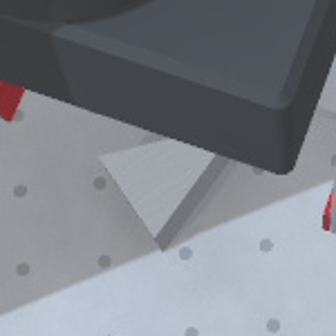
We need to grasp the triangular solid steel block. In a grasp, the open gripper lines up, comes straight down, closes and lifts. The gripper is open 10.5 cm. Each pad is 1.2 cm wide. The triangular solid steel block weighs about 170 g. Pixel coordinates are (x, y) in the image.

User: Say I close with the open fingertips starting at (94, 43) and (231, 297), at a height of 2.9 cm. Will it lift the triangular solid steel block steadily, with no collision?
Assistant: No
